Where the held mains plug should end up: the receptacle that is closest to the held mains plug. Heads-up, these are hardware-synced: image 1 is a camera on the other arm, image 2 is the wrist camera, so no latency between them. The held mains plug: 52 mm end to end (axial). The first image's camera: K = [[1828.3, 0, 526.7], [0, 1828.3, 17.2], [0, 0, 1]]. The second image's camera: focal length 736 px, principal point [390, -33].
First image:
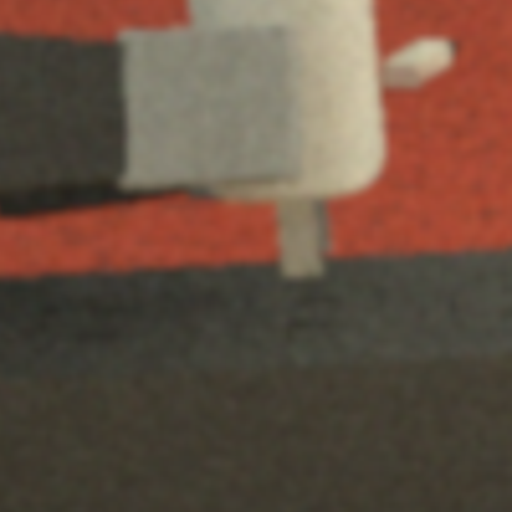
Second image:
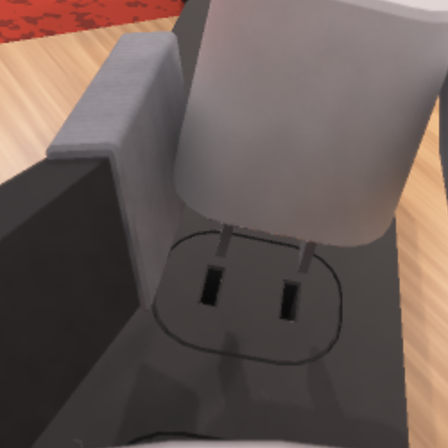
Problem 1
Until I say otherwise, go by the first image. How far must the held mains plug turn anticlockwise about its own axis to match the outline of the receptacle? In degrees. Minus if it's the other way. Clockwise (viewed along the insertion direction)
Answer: 0

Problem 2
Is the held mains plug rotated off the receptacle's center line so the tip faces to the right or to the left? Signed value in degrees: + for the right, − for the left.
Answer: 0

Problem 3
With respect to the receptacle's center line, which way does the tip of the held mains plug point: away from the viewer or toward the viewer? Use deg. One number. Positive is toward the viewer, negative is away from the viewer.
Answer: 0

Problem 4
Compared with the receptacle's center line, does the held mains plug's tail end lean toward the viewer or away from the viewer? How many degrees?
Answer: 0°
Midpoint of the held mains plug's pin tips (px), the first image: [308, 264]
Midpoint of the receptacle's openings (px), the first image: [312, 312]
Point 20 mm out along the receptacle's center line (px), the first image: [302, 201]
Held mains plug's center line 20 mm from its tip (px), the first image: [297, 152]
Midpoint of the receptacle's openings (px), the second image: [251, 292]
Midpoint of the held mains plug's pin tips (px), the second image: [263, 251]
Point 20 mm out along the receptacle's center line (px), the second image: [280, 195]
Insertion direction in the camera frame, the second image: [-0.29, 0.89, 0.36]
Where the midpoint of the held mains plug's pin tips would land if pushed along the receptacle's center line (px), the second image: [251, 292]
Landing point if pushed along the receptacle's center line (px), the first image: [312, 312]

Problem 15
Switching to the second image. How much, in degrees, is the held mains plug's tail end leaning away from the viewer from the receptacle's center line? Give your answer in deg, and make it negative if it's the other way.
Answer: 0
